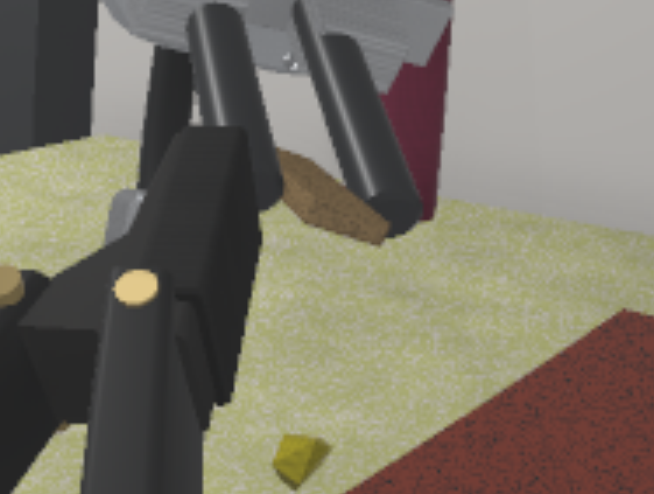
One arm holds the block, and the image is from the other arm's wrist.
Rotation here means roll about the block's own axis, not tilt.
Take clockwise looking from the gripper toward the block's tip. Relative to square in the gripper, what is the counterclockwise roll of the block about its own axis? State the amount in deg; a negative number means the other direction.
+7.1

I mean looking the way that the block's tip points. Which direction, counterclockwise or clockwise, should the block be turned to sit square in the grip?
clockwise

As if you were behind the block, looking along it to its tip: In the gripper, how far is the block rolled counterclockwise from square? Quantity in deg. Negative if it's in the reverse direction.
+7.1

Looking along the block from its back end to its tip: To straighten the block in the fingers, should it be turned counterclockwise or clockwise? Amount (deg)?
clockwise, 7.1 degrees
